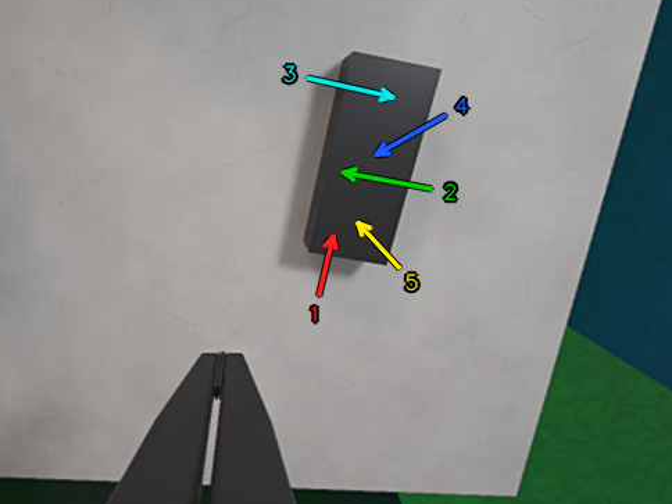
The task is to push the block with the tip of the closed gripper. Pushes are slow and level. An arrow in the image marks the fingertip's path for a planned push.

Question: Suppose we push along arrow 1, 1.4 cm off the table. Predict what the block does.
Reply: It slides along with almost no turn.
